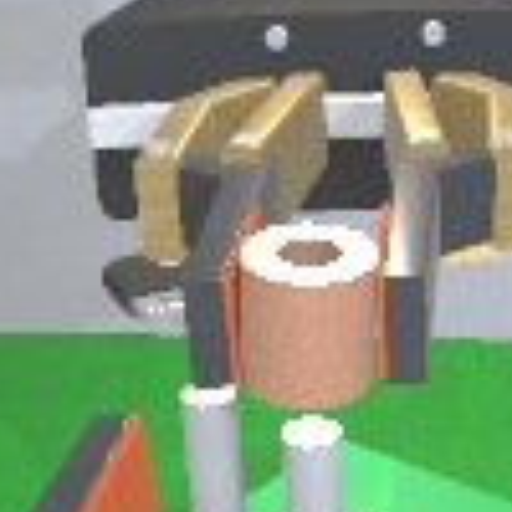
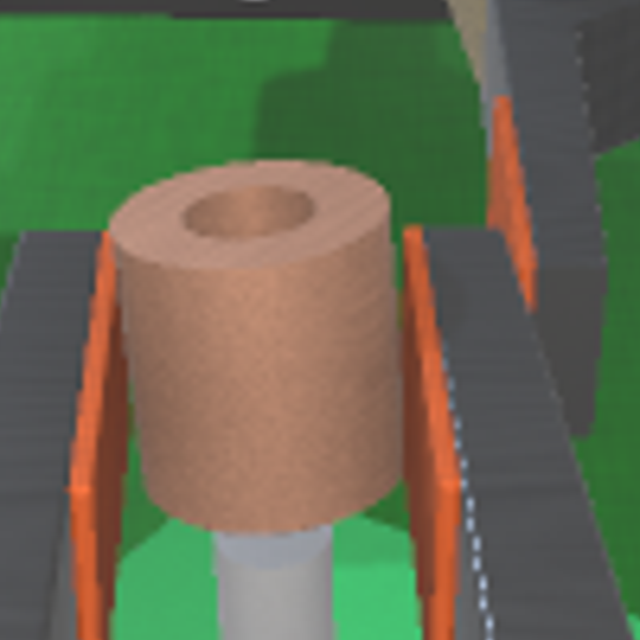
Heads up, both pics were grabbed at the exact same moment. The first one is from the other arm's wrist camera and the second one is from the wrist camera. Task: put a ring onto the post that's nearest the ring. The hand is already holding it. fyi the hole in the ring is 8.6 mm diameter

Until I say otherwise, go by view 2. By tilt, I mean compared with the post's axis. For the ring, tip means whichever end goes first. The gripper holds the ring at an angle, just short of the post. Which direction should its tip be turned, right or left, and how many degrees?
Left, 3 degrees

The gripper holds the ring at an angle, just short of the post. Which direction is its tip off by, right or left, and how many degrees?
Right, 3 degrees

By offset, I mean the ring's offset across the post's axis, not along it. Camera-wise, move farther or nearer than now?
Farther

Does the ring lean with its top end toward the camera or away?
away
